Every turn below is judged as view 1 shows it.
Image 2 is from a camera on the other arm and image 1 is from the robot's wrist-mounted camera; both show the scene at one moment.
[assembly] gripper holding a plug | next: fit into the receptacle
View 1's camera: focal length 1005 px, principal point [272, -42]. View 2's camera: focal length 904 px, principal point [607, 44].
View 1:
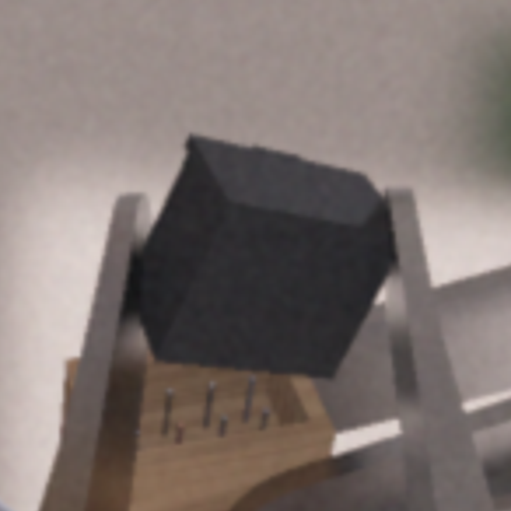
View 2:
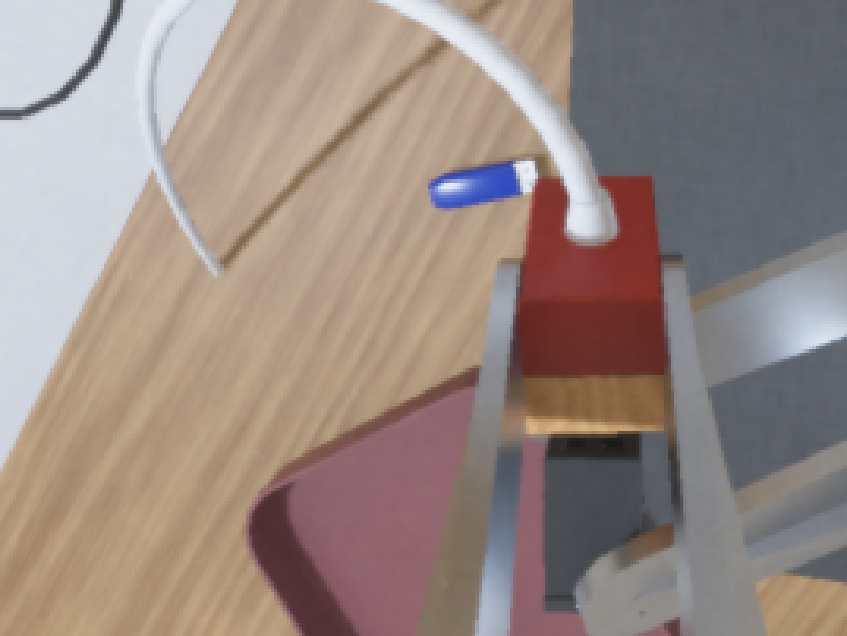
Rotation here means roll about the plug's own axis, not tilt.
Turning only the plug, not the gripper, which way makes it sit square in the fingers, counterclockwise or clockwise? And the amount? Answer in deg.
Clockwise, 25°
